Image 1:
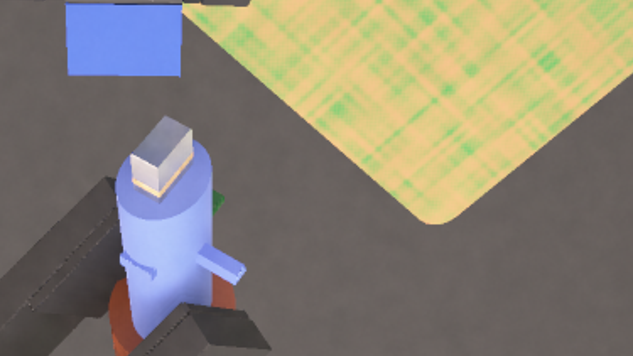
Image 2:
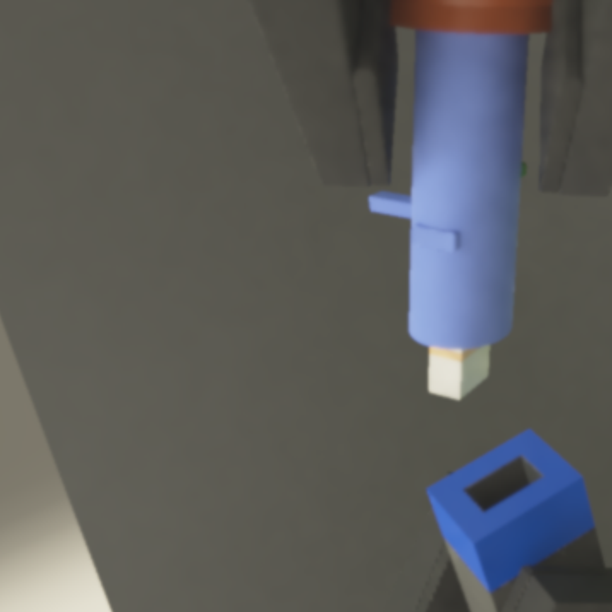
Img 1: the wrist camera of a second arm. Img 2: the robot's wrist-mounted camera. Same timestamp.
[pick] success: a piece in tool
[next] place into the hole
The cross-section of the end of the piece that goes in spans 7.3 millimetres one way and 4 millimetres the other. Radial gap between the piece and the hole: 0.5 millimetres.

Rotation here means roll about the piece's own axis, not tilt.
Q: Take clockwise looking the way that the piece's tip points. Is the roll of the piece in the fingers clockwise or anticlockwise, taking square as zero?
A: Clockwise

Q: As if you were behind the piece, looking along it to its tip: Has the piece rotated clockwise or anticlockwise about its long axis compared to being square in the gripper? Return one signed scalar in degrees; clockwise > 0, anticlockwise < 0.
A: 27

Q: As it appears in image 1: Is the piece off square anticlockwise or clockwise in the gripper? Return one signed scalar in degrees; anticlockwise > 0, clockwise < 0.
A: 27
